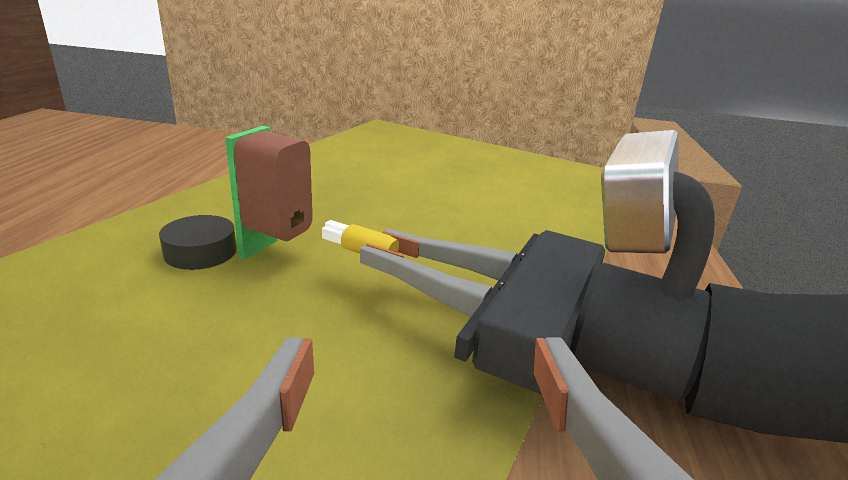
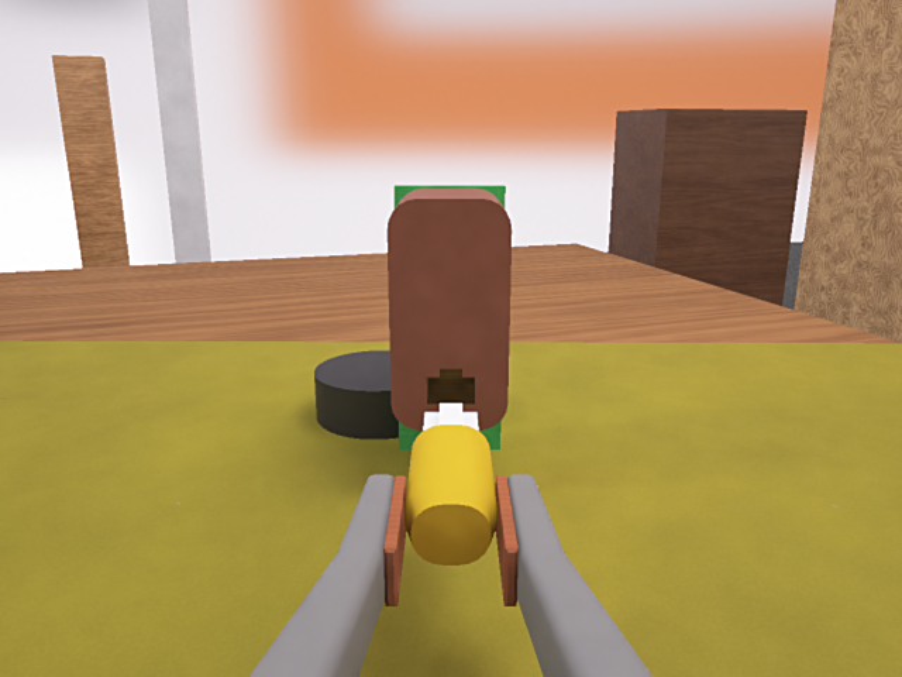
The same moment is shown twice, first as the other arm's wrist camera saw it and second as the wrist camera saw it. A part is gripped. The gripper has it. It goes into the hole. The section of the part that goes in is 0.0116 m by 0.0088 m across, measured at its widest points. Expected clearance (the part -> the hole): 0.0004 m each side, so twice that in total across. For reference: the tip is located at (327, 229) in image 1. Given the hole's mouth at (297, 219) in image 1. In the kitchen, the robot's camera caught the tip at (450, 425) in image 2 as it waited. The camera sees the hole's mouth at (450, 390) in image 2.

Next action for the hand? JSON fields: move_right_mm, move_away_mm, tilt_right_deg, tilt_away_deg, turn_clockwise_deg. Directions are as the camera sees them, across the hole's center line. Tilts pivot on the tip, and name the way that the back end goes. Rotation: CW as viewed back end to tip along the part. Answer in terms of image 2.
{"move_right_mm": 0.0, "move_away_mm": -0.1, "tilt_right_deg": 0, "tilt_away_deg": 0, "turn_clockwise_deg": 0}
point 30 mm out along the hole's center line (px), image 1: (337, 232)
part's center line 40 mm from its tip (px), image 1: (384, 247)
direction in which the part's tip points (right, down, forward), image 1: [-0.89, -0.27, 0.37]
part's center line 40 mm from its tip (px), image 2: (451, 517)
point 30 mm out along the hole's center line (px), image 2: (450, 438)
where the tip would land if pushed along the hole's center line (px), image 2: (450, 390)
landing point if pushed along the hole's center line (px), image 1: (297, 219)
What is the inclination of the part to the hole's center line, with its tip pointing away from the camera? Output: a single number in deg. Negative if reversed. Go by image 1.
0
